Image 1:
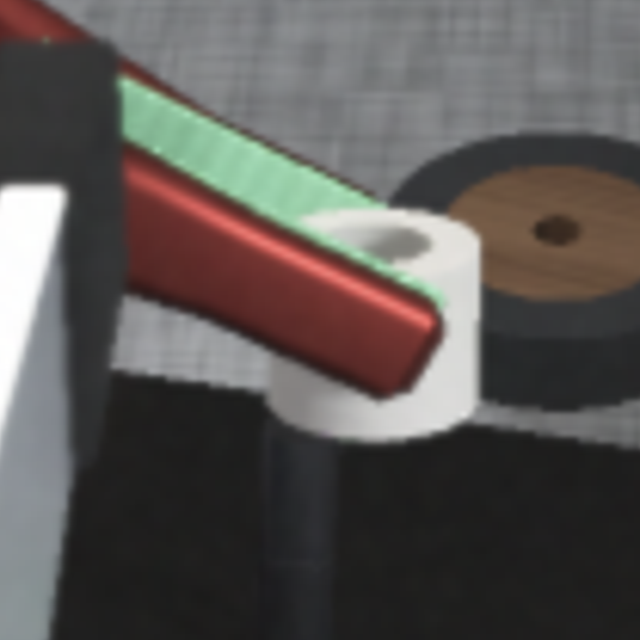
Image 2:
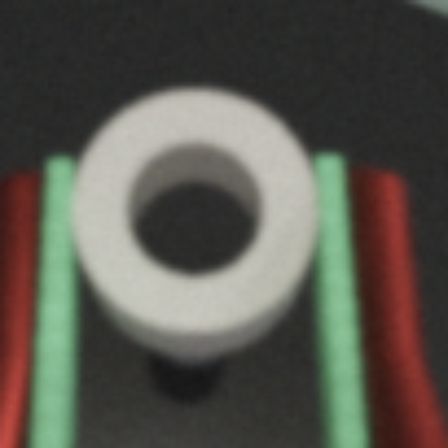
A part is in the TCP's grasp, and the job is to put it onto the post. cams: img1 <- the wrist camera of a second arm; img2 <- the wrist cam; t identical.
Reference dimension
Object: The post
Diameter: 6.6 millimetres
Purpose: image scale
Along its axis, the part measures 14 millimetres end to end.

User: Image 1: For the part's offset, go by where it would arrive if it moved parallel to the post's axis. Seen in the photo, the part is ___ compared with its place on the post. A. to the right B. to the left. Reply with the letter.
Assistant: A
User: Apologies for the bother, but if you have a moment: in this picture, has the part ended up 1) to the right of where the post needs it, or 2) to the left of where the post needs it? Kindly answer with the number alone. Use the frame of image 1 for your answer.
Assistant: 1
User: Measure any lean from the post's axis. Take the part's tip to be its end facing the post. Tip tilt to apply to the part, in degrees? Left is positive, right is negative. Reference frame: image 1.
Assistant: +3°
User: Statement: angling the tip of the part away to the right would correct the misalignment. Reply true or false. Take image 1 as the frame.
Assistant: false
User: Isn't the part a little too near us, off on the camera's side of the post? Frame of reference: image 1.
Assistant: No
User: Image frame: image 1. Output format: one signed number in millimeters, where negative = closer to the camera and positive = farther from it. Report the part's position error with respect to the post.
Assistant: 1
